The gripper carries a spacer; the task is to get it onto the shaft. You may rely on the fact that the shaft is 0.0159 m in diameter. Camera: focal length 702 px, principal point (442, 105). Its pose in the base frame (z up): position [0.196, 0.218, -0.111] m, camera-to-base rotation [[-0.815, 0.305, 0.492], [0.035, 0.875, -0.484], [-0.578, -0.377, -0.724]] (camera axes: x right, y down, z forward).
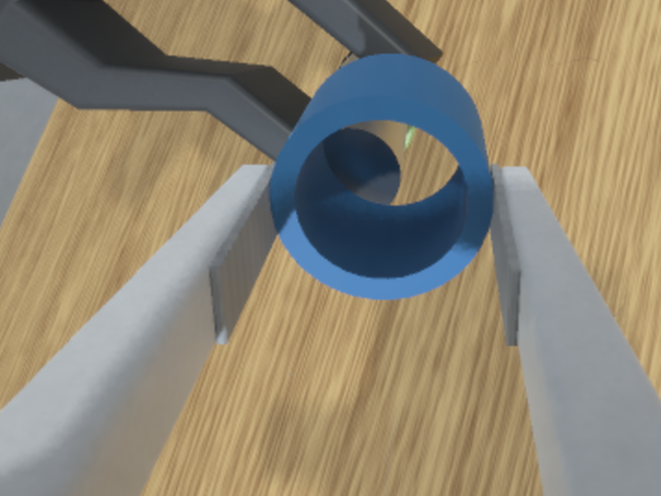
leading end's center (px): (392, 141)
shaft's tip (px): (350, 175)
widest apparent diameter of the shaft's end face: 101 px
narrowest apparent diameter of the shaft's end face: 92 px
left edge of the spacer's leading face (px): (303, 119)
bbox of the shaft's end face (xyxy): [300, 128, 400, 220]
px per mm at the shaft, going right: 6.3
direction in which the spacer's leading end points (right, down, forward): [0.00, -0.30, 0.95]
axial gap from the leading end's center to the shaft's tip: 2.8 mm
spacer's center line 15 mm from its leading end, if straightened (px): (385, 181)
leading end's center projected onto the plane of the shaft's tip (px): (394, 135)

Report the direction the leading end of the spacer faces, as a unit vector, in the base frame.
[0.38, -0.73, -0.57]

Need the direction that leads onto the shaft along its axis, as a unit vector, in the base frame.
[0.38, -0.73, -0.57]

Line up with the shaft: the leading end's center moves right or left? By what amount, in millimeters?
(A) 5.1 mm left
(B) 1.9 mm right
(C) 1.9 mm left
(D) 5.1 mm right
A

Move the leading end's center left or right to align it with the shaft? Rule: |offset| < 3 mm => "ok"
left

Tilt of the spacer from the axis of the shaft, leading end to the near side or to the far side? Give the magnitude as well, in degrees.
0 deg

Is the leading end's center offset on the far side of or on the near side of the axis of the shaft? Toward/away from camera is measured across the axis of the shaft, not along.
near side
